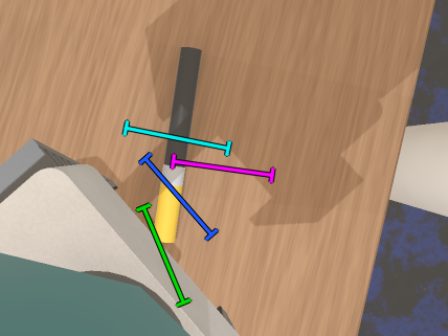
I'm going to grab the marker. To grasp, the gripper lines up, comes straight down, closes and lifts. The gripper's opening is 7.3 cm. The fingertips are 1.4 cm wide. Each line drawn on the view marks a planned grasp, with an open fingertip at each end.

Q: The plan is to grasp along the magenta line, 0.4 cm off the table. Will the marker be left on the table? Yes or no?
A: Yes
